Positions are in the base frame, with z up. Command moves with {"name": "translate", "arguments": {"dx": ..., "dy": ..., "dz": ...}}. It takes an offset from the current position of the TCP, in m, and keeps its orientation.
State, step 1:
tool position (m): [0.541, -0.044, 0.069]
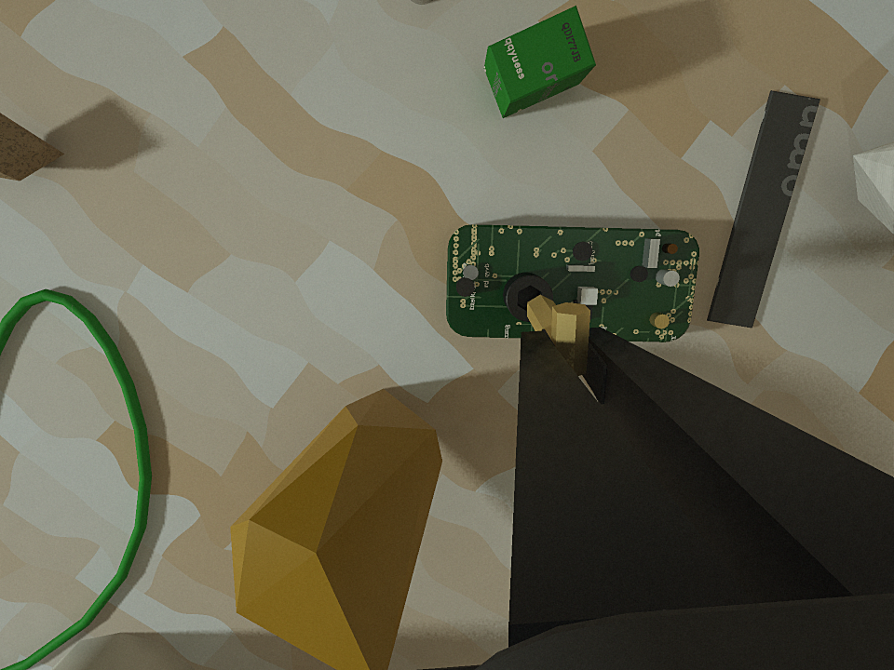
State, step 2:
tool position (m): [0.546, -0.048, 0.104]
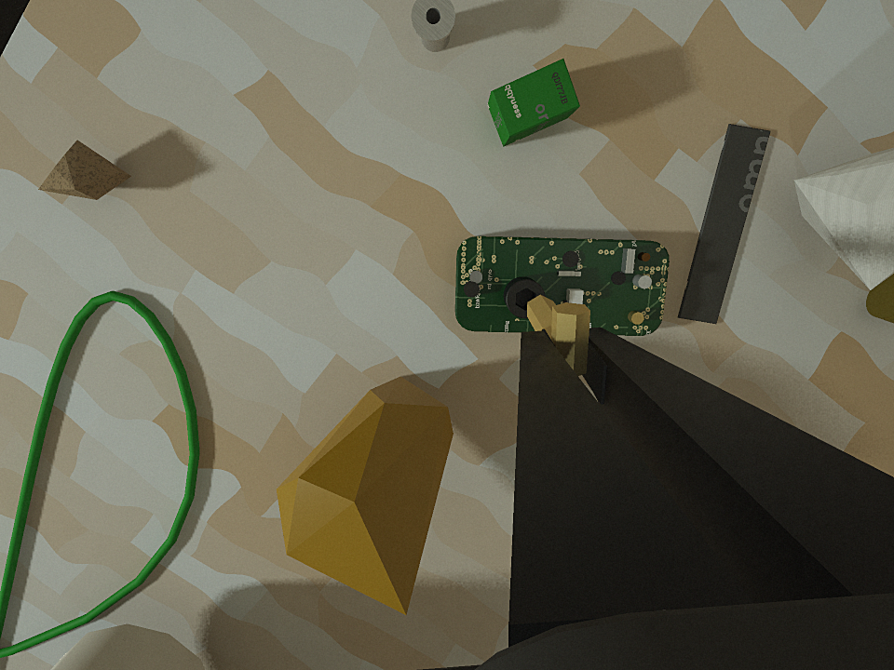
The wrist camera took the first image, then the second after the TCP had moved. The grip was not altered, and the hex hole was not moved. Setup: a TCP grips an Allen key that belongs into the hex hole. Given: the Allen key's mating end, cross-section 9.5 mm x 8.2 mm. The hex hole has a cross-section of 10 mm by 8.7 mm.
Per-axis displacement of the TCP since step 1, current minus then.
[0.005, -0.004, 0.035]
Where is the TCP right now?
[0.546, -0.048, 0.104]
